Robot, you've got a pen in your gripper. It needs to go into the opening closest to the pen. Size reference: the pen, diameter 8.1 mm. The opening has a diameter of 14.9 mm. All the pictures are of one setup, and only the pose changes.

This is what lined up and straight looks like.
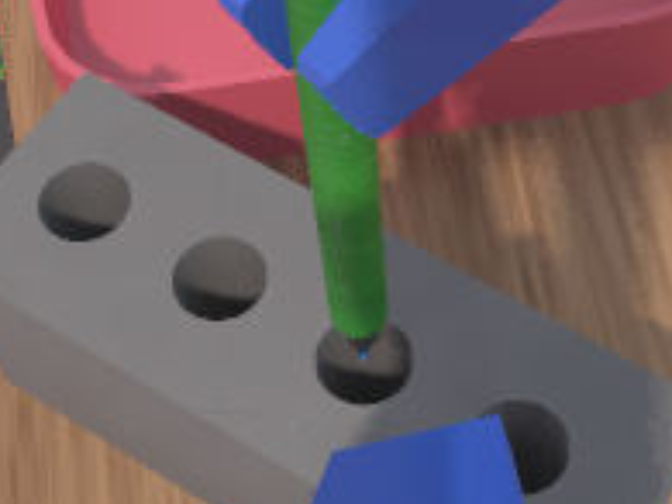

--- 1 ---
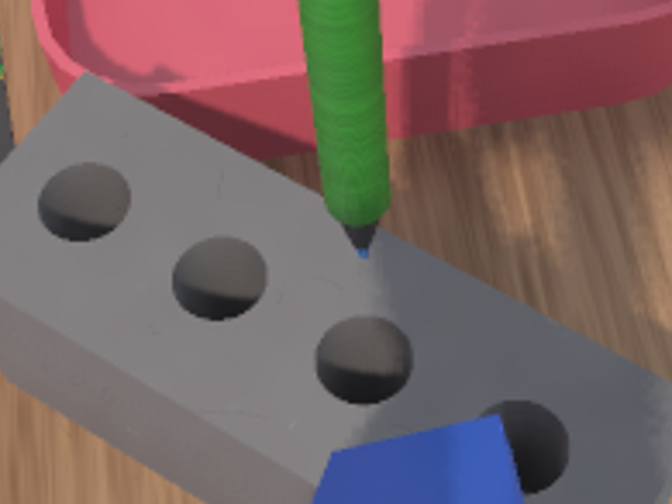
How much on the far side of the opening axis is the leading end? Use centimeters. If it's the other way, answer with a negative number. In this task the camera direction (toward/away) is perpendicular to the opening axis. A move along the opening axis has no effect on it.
0.09
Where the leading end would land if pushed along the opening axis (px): (372, 353)
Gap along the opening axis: 2.84 cm

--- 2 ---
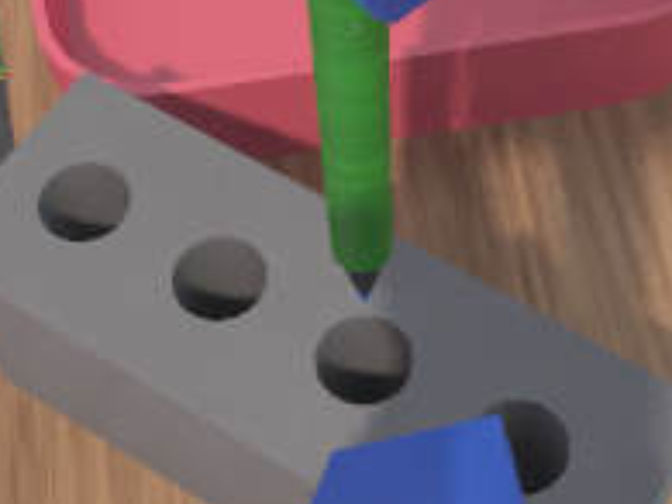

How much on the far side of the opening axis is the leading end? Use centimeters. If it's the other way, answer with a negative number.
0.13
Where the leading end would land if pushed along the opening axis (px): (369, 351)
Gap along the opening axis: 1.60 cm

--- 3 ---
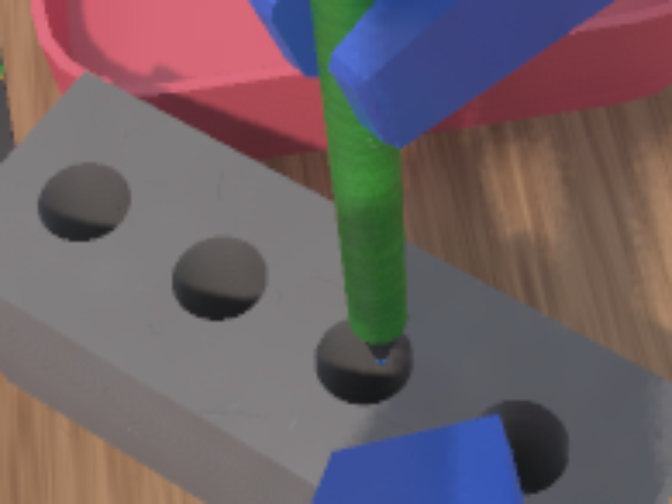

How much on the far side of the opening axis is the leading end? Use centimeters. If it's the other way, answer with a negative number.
-0.20
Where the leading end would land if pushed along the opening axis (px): (382, 370)
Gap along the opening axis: 0.23 cm

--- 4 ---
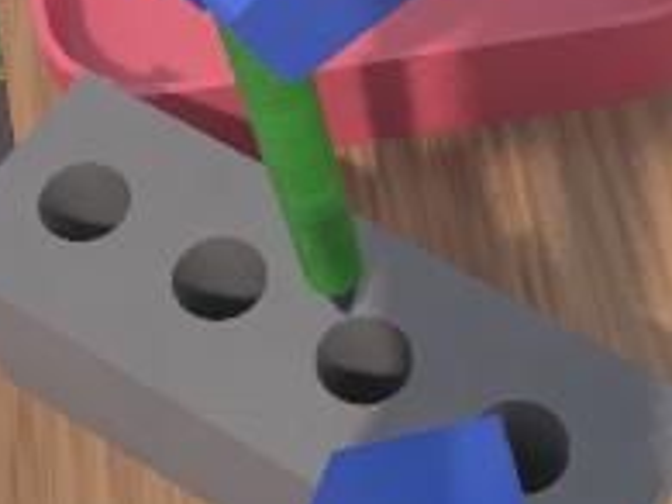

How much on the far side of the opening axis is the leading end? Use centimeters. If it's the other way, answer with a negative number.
0.19
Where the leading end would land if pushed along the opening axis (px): (352, 349)
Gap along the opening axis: 1.08 cm

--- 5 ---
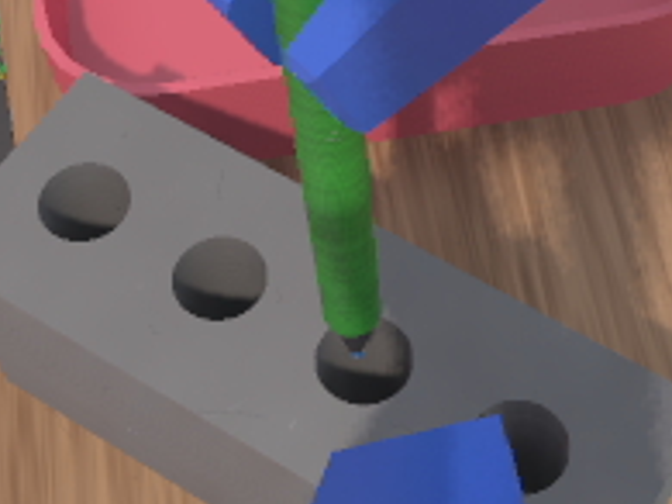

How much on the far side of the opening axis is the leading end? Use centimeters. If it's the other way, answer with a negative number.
0.03
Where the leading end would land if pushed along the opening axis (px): (357, 358)
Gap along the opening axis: 0.06 cm

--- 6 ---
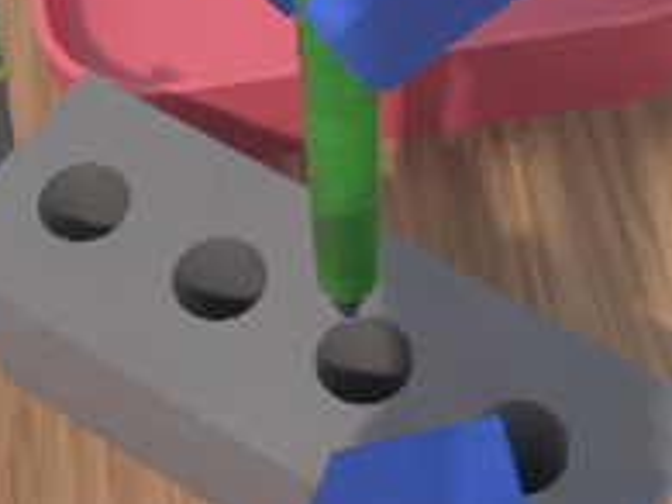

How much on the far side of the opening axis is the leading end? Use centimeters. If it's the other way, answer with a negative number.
0.03
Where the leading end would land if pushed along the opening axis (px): (353, 358)
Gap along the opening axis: 1.21 cm

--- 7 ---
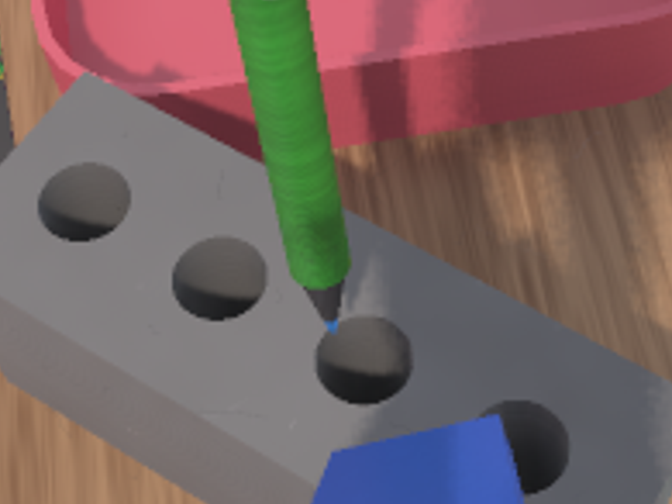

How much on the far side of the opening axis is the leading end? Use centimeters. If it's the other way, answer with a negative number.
-0.30
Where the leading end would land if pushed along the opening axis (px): (340, 380)
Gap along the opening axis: 1.59 cm
